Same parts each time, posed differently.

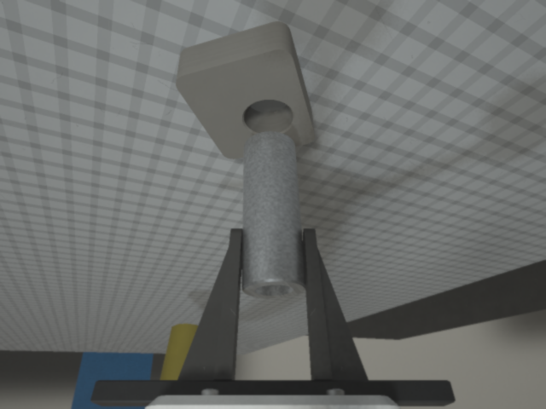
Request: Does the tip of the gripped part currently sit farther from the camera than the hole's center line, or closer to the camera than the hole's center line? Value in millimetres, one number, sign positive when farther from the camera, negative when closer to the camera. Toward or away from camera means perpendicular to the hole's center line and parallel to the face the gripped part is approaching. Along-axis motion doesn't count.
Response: -0.1
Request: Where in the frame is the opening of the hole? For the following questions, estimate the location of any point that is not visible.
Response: (268, 119)
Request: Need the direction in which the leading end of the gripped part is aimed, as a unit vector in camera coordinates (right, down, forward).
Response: [-0.03, -0.87, 0.49]

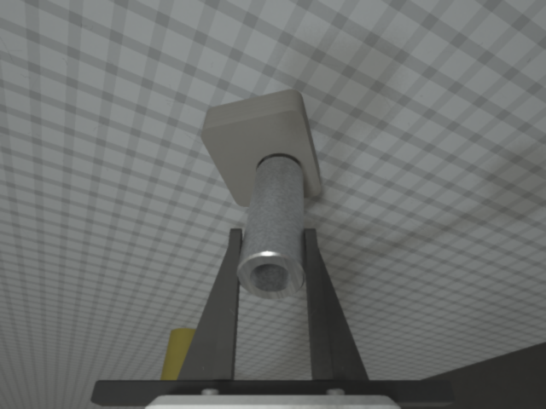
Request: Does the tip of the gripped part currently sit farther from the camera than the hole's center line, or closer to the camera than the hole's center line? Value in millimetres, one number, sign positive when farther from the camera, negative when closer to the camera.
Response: -8.5
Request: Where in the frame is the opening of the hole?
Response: (279, 171)
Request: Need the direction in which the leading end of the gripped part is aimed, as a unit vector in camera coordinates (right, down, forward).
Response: [0.06, -0.59, 0.81]

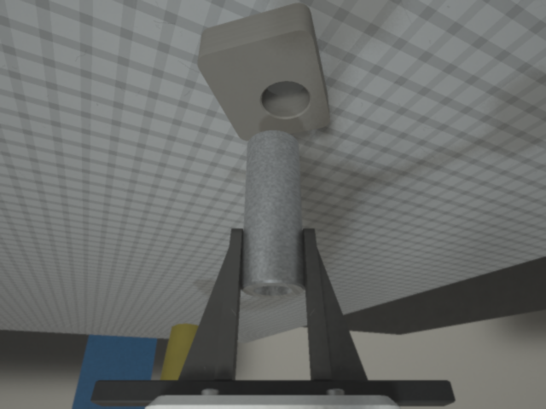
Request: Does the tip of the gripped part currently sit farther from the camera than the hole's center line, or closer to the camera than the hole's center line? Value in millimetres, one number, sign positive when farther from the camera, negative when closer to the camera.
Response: 0.2
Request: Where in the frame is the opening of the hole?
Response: (285, 101)
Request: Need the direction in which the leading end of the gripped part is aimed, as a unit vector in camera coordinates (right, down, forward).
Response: [0.00, -0.88, 0.47]

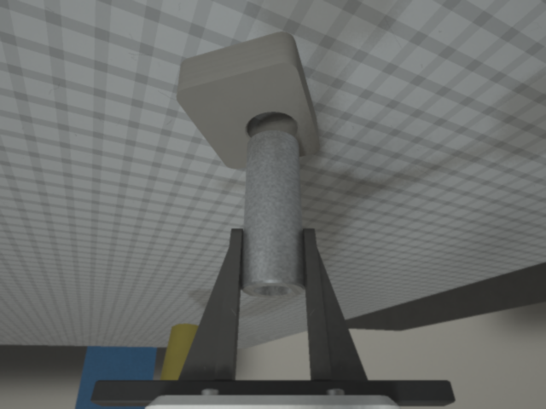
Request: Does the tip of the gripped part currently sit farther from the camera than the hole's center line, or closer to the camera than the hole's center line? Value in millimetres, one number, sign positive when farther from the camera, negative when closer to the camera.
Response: 0.0
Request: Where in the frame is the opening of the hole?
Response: (272, 130)
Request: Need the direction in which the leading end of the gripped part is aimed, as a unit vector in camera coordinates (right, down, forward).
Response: [0.00, -0.88, 0.47]

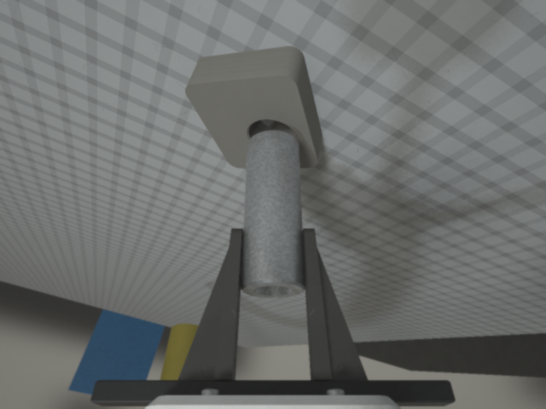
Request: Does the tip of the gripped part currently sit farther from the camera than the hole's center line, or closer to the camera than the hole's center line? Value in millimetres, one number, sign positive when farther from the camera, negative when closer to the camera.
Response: -7.0
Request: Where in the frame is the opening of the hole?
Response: (272, 138)
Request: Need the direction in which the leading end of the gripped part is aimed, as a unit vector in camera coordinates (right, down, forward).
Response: [0.00, -0.88, 0.47]

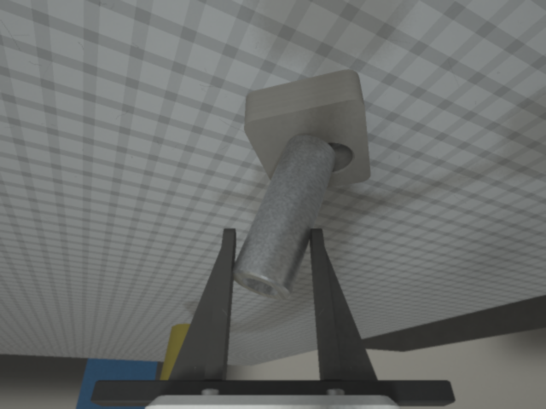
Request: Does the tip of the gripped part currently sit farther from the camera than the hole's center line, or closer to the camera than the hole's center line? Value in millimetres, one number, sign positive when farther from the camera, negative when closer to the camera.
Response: -12.0
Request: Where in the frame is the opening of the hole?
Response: (328, 160)
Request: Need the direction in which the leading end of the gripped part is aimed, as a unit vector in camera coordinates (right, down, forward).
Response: [0.34, -0.81, 0.47]
